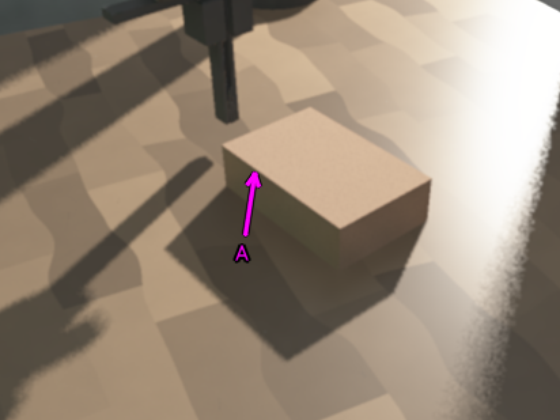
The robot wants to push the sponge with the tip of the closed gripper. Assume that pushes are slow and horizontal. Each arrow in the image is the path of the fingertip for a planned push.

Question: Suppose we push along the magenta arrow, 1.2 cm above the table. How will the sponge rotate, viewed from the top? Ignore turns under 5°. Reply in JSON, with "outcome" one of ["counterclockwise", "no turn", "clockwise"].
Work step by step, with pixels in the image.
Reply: The push goes from [245, 234] to [254, 174].
In the image, it goes mostly up.
The center of mass is at [323, 182].
The push's line passes left of the center of mass.
Pushing up, left of the center of mass, turns it clockwise.
Answer: {"outcome": "clockwise"}
